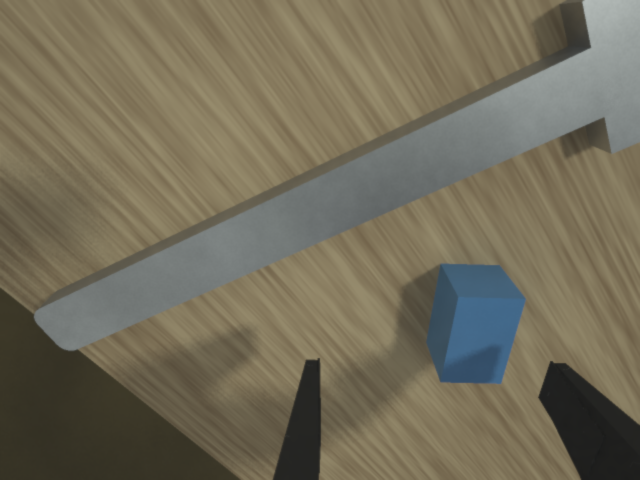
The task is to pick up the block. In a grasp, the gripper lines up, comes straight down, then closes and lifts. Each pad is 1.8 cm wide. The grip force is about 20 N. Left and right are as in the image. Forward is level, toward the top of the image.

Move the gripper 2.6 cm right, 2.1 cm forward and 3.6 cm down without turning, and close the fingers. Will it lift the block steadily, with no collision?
Yes.

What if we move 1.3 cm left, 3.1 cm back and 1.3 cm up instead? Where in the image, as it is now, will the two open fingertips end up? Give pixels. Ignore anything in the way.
[284, 466] and [506, 468]

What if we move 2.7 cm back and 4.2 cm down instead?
[318, 355] and [490, 358]
